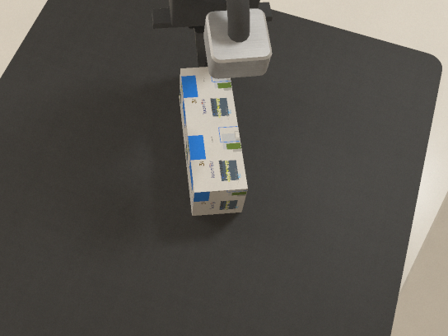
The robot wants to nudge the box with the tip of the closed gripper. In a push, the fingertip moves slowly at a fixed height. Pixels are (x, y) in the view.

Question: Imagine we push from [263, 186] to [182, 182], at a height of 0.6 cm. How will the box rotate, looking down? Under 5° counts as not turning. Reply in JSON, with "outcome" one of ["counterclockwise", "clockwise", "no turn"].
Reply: {"outcome": "clockwise"}
